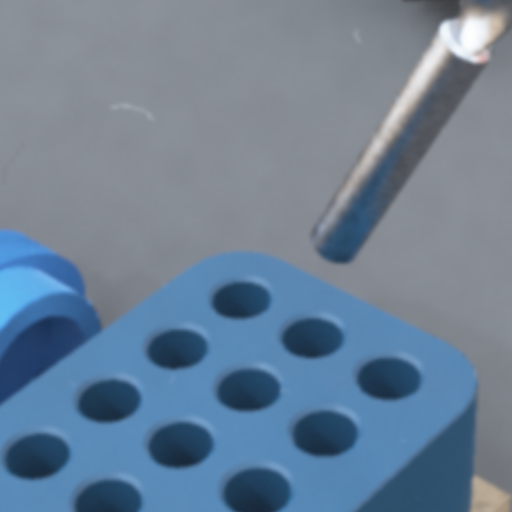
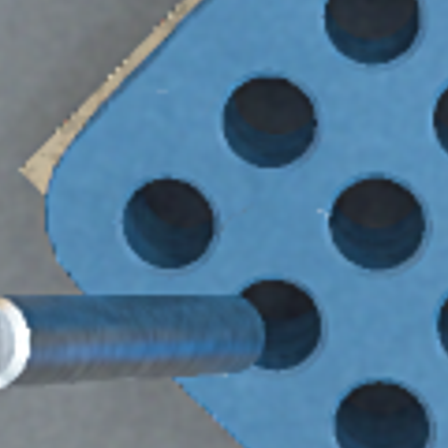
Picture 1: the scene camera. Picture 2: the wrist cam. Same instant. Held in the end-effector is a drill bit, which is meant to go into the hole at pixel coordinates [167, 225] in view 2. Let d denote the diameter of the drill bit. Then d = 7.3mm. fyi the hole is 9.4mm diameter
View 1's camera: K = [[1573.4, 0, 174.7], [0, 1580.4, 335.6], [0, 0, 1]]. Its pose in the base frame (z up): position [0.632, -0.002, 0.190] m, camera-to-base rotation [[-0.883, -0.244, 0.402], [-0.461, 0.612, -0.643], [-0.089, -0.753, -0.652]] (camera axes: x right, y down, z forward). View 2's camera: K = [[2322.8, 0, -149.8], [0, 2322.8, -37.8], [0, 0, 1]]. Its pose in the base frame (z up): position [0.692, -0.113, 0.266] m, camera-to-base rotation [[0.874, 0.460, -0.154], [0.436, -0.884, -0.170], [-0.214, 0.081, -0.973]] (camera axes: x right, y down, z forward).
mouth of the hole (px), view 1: [389, 375]
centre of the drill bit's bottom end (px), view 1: [331, 247]
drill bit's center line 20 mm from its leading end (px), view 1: [393, 153]
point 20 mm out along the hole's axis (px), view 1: [389, 268]
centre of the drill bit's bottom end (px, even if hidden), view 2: [232, 333]
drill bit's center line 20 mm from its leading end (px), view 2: [123, 337]
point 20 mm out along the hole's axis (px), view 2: [150, 266]
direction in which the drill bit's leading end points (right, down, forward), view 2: [0.60, 0.11, 0.79]
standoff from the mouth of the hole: 20 mm
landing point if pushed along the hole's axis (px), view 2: [242, 288]
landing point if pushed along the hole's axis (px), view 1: [334, 350]
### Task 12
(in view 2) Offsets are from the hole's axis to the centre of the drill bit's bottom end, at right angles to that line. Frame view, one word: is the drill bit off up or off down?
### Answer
down
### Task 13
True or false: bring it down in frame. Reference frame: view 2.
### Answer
False
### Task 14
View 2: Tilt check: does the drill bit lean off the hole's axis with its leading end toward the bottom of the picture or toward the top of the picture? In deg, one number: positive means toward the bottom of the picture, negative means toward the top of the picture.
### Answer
10.2
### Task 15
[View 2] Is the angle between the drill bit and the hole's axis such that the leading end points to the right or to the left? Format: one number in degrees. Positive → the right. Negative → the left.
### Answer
24.7
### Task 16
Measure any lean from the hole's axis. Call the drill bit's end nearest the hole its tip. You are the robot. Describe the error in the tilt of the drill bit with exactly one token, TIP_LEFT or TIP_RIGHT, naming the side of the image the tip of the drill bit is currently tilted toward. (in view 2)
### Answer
TIP_RIGHT
